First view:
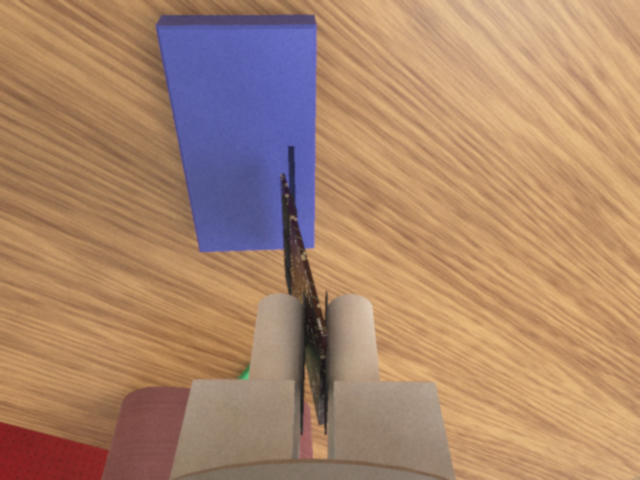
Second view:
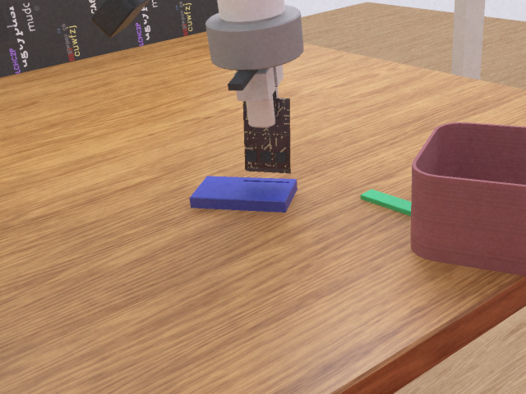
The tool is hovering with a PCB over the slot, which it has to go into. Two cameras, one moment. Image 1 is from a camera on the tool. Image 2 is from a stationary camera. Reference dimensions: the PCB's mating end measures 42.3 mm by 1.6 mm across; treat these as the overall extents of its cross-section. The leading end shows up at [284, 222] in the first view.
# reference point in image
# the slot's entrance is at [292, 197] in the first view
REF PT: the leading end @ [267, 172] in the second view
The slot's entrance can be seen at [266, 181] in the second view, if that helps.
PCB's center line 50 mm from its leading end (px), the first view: [310, 332]
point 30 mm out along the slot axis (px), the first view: [294, 250]
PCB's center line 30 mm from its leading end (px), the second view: [267, 139]
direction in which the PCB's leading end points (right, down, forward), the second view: [0.02, 0.95, 0.33]
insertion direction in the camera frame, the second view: [0.08, 0.89, 0.44]
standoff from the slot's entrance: 11 mm
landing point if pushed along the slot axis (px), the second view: [268, 183]
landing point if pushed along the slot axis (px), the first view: [283, 204]
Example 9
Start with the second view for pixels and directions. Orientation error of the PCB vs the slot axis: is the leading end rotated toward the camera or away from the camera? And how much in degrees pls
toward, 7°
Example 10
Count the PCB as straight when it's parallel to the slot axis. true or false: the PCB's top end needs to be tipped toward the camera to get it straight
true
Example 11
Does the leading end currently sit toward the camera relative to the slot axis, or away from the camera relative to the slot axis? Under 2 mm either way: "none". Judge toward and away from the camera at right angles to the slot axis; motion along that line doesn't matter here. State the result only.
toward
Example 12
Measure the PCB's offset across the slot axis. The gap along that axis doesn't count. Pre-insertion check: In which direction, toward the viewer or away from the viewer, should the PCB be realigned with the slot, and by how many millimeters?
Away from the viewer, 4 mm
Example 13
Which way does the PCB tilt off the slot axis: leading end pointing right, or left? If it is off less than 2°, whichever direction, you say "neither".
left
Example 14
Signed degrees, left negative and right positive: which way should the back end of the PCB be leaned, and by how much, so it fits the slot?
-4°
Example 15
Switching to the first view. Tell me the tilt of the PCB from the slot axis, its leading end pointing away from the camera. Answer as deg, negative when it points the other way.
-1
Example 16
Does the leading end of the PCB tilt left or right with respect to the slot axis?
left
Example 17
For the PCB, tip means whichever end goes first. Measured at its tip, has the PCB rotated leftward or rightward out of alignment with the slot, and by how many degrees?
Leftward, 8°
